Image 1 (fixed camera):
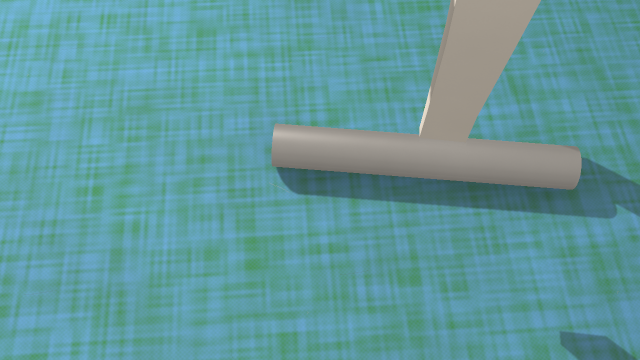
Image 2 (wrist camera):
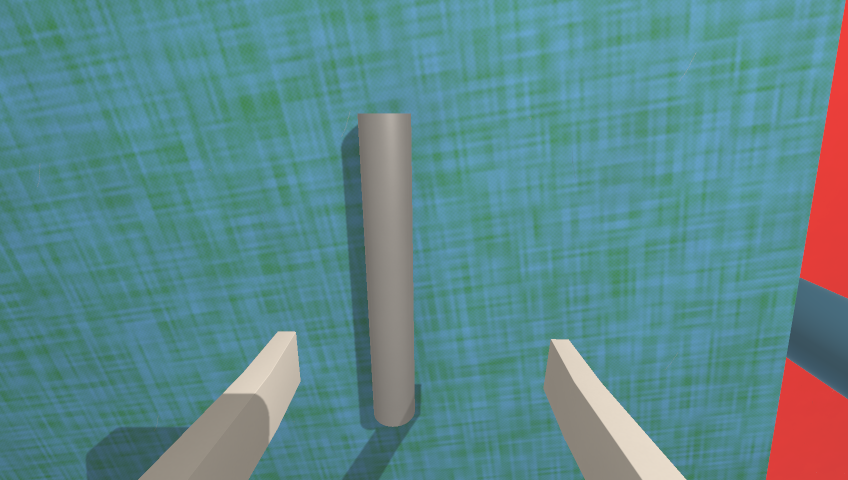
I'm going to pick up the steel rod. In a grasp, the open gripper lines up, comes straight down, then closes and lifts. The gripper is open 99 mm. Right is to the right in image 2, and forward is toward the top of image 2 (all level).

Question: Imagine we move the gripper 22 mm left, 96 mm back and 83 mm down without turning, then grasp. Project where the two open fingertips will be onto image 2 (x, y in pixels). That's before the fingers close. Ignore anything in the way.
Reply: (320, 402) and (464, 406)

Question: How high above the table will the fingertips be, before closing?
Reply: 5 mm

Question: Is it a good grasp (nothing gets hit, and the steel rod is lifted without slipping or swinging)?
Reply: No.

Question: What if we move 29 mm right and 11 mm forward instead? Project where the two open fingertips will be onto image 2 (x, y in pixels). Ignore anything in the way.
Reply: (369, 333) and (624, 340)

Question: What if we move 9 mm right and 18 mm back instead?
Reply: (324, 394) and (564, 401)

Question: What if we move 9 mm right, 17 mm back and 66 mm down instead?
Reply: (354, 313) and (525, 318)

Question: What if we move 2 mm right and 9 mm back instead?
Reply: (305, 375) and (549, 382)
